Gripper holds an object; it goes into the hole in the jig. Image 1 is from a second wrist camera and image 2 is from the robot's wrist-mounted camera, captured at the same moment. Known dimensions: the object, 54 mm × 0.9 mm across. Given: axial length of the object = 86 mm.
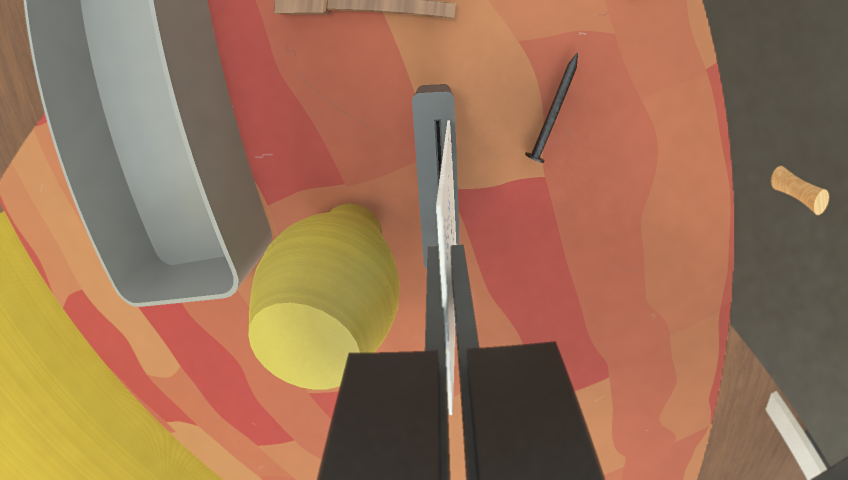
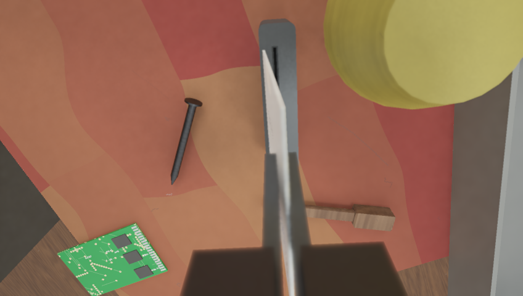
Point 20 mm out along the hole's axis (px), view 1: (441, 208)
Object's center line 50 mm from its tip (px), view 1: (450, 248)
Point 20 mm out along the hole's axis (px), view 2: (279, 123)
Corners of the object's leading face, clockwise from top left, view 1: (447, 124), (450, 123), (456, 246), (454, 246)
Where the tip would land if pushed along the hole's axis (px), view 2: (267, 110)

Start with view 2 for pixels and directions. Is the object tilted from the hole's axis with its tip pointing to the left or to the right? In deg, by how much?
Left, 3 deg

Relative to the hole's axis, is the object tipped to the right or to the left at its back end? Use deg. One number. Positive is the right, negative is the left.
+3
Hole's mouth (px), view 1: (441, 188)
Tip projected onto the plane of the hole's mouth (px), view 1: (452, 187)

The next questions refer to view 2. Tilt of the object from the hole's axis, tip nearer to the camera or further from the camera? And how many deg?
0 deg
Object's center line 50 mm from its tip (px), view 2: (276, 157)

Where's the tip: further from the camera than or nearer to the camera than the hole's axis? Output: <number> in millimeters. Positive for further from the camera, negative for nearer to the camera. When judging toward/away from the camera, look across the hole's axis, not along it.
+0.3
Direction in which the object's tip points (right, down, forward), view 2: [-0.04, -0.39, 0.92]
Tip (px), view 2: (267, 111)
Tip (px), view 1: (452, 188)
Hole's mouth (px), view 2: (277, 109)

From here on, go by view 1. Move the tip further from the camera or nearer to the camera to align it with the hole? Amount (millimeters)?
Further, 0.3 mm
